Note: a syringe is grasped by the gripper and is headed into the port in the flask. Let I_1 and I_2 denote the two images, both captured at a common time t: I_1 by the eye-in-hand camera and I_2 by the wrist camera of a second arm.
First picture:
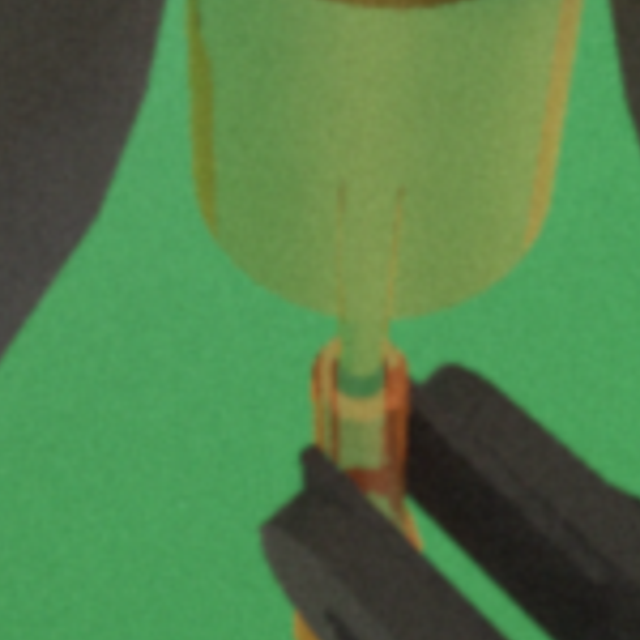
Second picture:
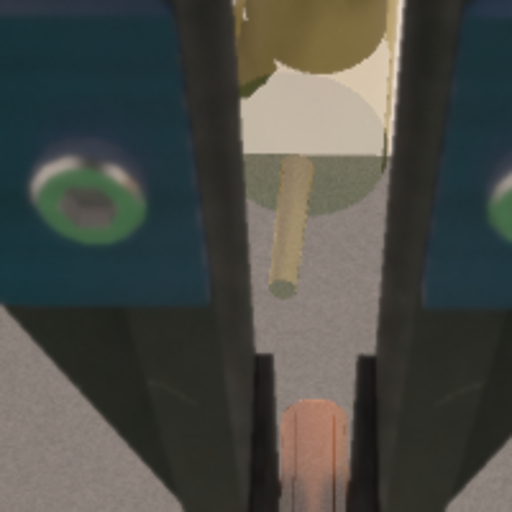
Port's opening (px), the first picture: (359, 371)
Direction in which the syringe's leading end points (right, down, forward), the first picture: [-0.04, 0.71, 0.70]
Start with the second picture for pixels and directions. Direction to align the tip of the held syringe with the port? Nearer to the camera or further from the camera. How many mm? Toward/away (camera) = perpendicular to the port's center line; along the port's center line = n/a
Further, 4.0 mm
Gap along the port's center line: 13.8 mm
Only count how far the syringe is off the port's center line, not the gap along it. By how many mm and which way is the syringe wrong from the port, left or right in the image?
3.8 mm left
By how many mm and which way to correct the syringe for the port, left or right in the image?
3.8 mm right
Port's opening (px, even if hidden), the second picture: (314, 415)
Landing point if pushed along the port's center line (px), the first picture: (360, 443)
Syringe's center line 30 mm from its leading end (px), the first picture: (378, 79)
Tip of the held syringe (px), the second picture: (282, 289)
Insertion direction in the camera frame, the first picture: [-0.01, 0.66, 0.75]
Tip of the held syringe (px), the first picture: (361, 356)
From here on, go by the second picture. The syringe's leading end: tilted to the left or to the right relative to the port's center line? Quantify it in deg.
Left, 4.3°
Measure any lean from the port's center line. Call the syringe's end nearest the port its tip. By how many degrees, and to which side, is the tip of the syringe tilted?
4.3° to the left
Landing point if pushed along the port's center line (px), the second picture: (279, 393)
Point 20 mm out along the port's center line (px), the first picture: (360, 236)
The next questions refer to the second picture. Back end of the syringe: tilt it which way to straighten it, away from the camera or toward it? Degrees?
Toward the camera, 2.0°
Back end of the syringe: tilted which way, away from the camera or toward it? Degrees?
Away from the camera, 2.0°
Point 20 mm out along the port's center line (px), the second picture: (316, 270)
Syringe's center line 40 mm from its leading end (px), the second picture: (312, 50)
